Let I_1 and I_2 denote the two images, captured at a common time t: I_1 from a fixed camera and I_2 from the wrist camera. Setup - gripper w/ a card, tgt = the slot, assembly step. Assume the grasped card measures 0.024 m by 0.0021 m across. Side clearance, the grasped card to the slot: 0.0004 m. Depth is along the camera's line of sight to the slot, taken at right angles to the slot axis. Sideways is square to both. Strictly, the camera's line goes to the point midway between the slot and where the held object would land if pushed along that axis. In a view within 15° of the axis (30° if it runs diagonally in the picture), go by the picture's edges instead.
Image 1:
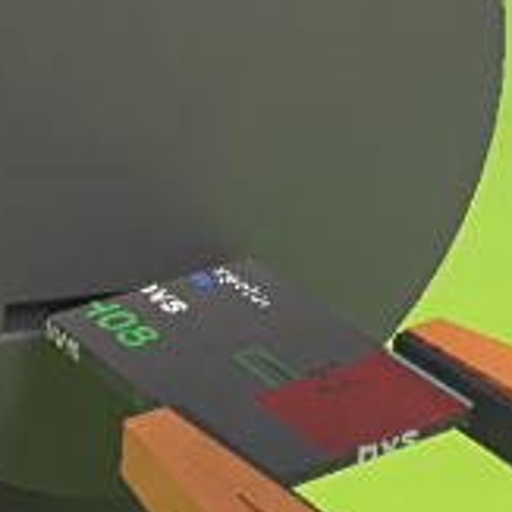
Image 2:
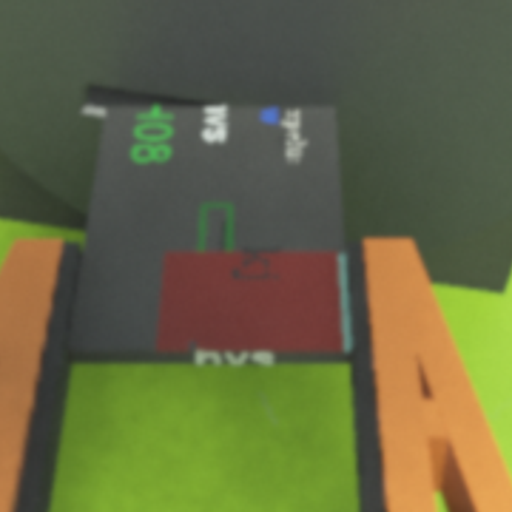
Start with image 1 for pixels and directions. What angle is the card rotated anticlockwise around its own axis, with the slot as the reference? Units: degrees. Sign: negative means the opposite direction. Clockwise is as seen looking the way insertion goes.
8

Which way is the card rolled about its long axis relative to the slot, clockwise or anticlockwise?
anticlockwise

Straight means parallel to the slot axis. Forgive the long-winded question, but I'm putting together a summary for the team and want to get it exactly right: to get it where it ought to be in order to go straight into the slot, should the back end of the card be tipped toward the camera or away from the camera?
Toward
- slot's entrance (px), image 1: (117, 309)
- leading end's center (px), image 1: (149, 294)
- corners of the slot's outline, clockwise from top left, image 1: (8, 307), (223, 285), (218, 311), (4, 336)
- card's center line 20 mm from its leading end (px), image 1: (280, 388)
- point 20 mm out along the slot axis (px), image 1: (232, 402)
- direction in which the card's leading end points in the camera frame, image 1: [-0.53, -0.42, 0.74]
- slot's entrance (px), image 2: (200, 115)
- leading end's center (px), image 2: (220, 113)
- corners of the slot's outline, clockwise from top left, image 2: (86, 87), (317, 122), (312, 143), (85, 109)
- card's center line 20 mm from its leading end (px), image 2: (214, 253)
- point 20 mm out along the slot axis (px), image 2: (176, 248)
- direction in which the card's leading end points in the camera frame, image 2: [0.00, -0.60, 0.80]
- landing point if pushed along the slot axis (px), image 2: (222, 102)
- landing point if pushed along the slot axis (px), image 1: (139, 286)

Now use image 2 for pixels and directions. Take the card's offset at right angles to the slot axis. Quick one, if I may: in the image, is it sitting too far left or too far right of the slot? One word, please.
right

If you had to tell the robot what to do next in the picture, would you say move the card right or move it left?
I'd say move it left.

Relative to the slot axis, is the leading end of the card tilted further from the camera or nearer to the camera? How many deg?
nearer, 1°
